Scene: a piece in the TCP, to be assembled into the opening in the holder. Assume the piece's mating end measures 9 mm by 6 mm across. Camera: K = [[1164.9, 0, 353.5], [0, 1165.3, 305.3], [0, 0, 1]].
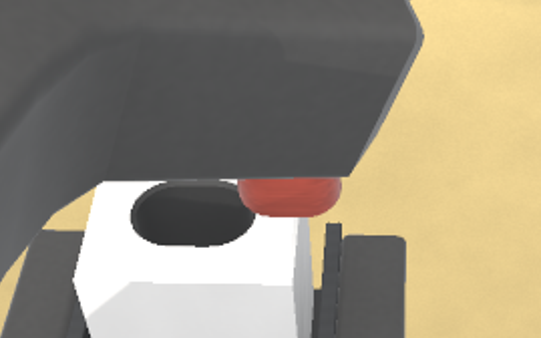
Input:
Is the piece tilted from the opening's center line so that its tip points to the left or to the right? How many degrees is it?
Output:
1° right

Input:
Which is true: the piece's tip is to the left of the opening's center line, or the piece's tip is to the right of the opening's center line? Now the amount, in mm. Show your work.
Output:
Tip at (290, 190), opening at (193, 212)
Gap along the axis ≈ 0.5 mm
Pushed straight in, it lands at (290, 195)
Its miss has a component of 98.8 px to the right
Scale that way ≈ 11.41 px/mm
Offset = 98.8 / 11.41 = 8.7 mm
=> 8.7 mm right

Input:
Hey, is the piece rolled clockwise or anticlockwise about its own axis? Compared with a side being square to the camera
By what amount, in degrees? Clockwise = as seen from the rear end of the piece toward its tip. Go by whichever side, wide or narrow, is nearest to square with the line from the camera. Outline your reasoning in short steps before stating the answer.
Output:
Across its tip, its midline runs from (242, 190) to (338, 191)
Square to the camera, that would run from (242, 195) to (338, 186)
So it's rolled about 8° clockwise
=> 8° clockwise

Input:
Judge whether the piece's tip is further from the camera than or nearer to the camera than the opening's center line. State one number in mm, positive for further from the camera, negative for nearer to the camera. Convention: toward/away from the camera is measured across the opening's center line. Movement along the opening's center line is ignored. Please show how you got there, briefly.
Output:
Tip at (290, 190), opening at (193, 212)
Gap along the axis ≈ 0.5 mm
Pushed straight in, it lands at (290, 195)
Its miss has a component of 5.5 px further from the camera
Scale that way ≈ 8.15 px/mm
Offset = 5.5 / 8.15 = 0.7 mm
=> 0.7

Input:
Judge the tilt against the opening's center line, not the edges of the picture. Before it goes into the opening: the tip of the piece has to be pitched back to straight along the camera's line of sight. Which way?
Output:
Toward the lens

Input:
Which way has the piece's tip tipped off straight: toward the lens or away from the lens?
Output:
Away from the lens, by 8°.
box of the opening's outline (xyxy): [134, 182, 251, 243]
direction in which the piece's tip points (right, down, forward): [0.01, 0.51, 0.86]
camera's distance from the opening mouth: 10.3 cm
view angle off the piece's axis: 37°
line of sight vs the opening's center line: 44°
